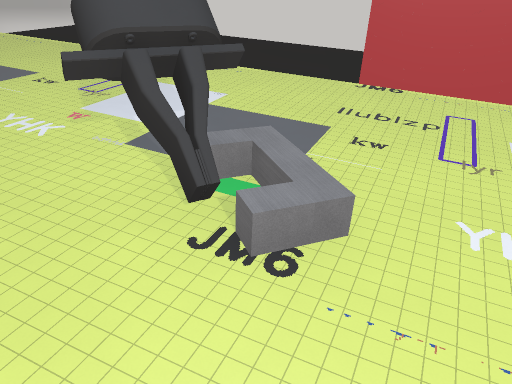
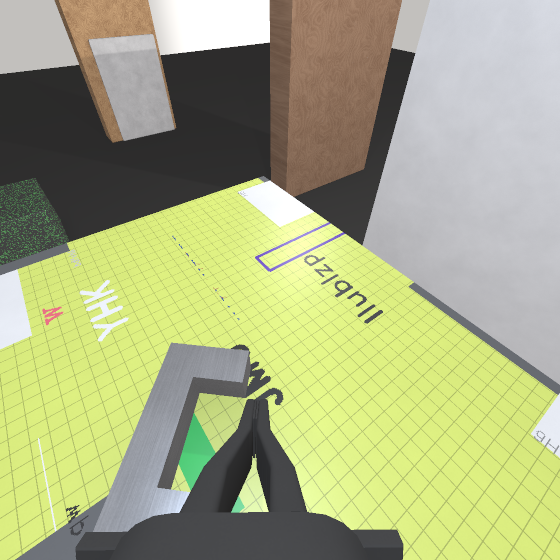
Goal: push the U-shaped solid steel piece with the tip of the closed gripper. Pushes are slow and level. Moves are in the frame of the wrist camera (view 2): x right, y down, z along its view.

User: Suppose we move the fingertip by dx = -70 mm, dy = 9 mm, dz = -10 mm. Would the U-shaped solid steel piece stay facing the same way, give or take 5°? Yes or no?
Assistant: Yes
